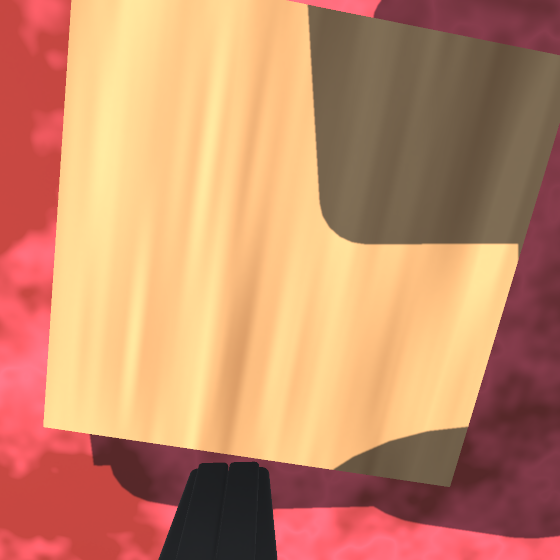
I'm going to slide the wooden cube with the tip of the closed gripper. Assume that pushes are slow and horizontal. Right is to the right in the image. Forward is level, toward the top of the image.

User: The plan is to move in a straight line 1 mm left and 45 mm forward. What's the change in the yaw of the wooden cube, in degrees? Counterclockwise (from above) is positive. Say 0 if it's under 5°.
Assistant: -13
